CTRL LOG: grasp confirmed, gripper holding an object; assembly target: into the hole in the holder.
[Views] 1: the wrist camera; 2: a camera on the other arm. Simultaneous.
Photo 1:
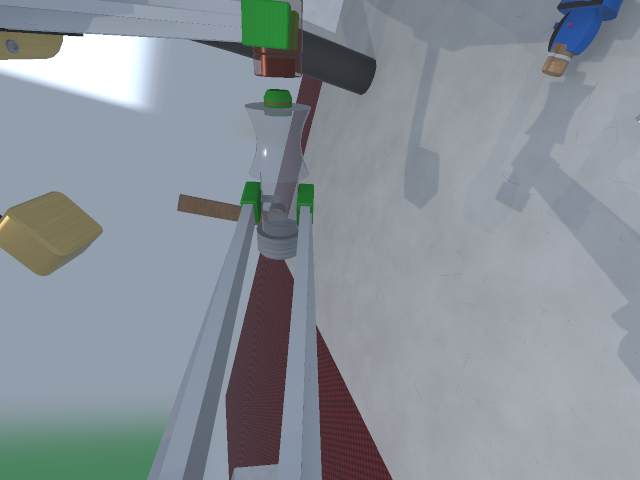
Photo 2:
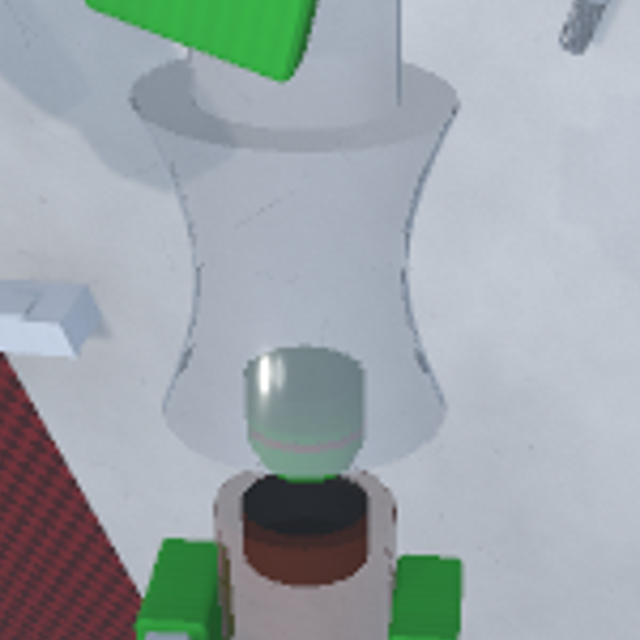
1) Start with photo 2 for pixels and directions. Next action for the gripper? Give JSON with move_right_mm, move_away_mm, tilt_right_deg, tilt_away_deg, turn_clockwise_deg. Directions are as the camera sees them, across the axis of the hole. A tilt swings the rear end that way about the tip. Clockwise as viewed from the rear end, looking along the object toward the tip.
{"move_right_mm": -0.2, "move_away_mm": 0.4, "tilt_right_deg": 1, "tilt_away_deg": 0, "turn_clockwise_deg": 0}
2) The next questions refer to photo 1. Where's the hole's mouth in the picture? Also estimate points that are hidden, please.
[278, 75]
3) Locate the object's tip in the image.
[277, 90]
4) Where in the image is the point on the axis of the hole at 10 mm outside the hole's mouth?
[278, 104]
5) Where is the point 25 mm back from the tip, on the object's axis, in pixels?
[279, 155]
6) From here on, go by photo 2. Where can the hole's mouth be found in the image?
[305, 501]
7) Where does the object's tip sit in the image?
[307, 458]
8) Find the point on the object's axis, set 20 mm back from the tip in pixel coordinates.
[300, 250]
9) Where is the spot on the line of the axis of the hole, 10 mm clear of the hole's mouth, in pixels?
[303, 407]
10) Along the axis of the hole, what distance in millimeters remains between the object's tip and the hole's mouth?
4.9 mm
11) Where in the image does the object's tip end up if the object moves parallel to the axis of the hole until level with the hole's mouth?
[308, 503]
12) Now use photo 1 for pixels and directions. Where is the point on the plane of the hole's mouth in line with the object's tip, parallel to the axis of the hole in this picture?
[277, 75]
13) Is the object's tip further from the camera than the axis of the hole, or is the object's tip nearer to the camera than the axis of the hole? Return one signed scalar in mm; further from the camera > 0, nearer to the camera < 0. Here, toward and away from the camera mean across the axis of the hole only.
0.3
